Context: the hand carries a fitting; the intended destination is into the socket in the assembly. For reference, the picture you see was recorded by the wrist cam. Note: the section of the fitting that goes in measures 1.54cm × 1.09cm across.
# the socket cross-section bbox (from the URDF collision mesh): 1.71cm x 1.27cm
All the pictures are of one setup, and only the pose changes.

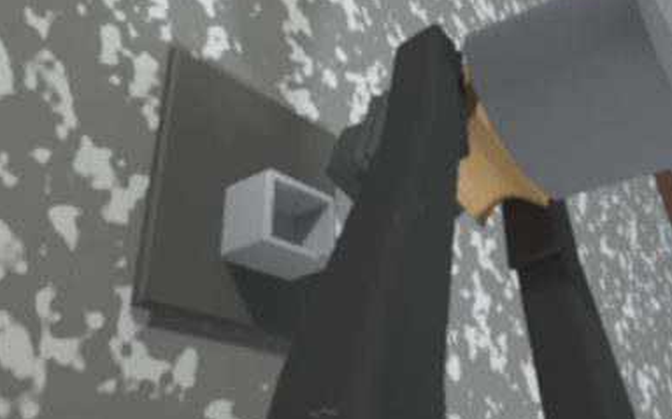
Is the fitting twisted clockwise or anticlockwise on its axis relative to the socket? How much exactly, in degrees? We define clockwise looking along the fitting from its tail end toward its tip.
Clockwise, 18.7°

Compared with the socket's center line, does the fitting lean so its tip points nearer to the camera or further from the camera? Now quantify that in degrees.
Nearer, 0.4°

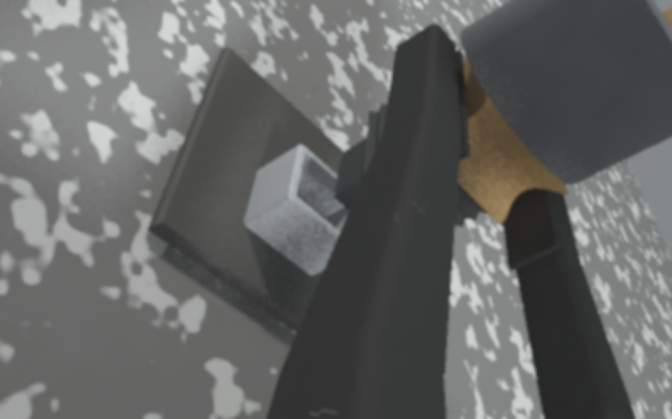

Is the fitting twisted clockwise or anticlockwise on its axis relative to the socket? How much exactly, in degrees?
Anticlockwise, 1.0°

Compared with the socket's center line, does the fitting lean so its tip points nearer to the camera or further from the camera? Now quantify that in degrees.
Nearer, 0.1°

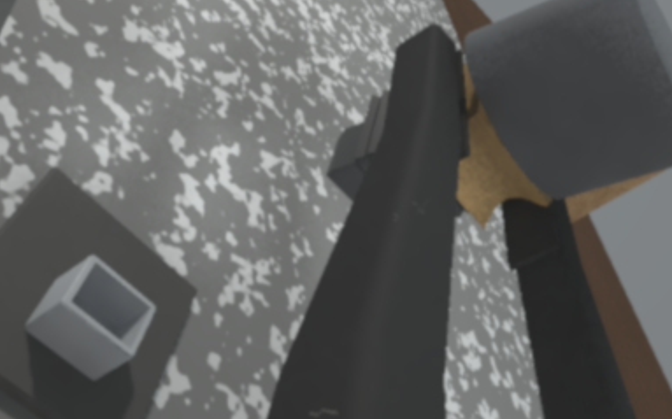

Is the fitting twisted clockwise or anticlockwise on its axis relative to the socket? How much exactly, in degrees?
Anticlockwise, 8.3°

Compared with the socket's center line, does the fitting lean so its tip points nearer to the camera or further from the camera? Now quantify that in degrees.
Further, 10.5°

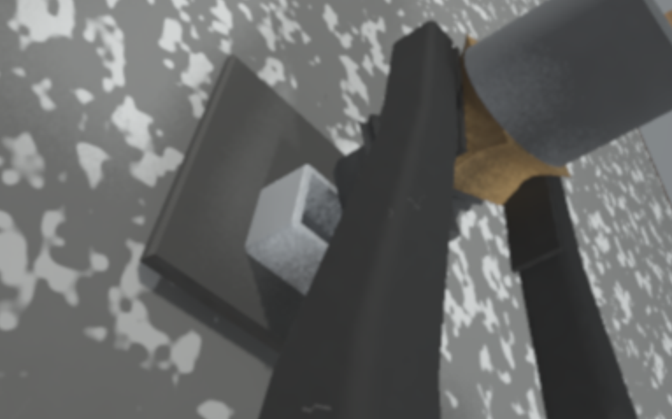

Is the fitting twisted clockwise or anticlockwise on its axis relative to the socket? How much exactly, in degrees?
Anticlockwise, 26.6°

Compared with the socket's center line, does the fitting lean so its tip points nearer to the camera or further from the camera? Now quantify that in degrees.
Nearer, 1.9°

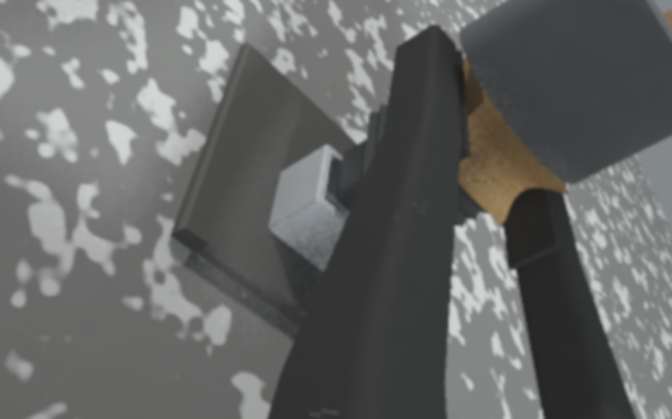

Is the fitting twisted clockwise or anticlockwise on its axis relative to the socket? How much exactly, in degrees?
0.0°

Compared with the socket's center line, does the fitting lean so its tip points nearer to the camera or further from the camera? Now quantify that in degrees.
0.0°

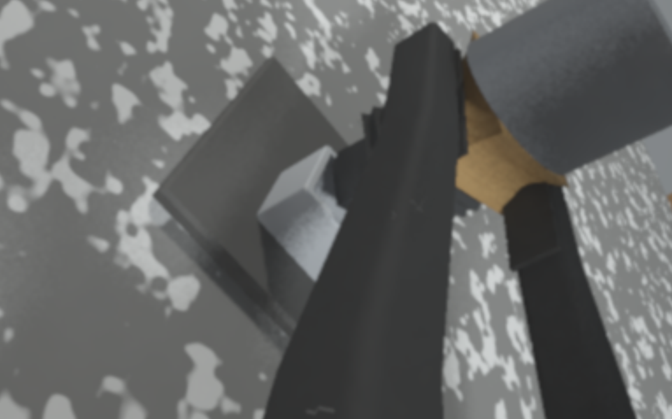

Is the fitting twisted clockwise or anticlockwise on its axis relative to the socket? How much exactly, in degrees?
Anticlockwise, 31.8°

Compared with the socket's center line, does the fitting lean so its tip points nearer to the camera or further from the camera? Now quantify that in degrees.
Nearer, 0.8°
